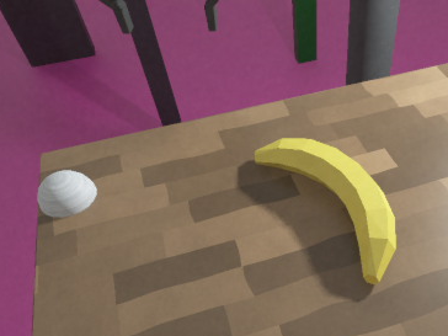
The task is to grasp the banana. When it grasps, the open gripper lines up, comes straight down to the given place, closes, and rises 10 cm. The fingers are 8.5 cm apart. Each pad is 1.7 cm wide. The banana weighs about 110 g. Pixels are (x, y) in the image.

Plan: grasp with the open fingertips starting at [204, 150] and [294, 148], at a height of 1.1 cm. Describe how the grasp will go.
A finger hits the banana on the way in.
